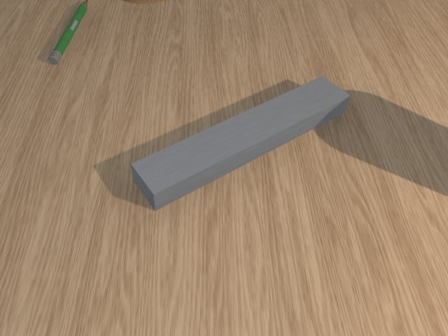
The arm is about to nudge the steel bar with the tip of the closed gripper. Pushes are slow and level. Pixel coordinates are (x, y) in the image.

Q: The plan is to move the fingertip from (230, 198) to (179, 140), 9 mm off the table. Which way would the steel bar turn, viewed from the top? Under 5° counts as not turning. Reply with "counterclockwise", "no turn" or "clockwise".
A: clockwise
